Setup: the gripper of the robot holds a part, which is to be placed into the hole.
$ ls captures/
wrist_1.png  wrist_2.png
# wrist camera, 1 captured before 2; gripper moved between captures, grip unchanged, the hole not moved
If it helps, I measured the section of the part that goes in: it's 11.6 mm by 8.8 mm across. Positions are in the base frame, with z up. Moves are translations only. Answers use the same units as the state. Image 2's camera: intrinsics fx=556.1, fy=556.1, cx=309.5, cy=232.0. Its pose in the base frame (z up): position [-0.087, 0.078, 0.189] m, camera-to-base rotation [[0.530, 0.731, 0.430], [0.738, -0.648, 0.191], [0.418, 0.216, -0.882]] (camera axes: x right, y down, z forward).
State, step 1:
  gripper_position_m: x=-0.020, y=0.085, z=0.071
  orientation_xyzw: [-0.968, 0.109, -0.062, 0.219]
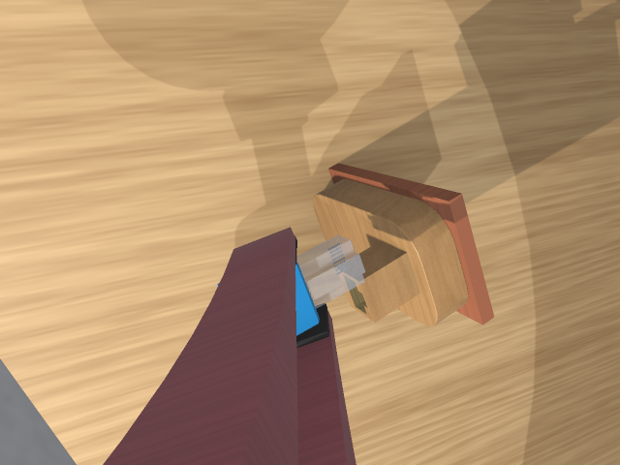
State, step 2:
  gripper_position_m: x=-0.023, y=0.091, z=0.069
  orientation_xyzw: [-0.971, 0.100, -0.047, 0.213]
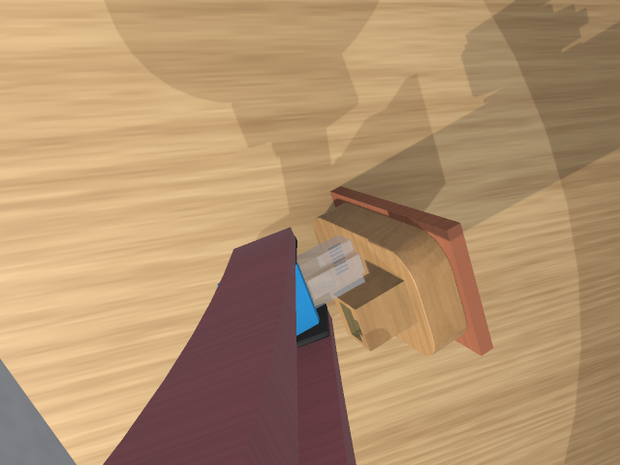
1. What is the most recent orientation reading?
[-0.971, 0.100, -0.047, 0.213]
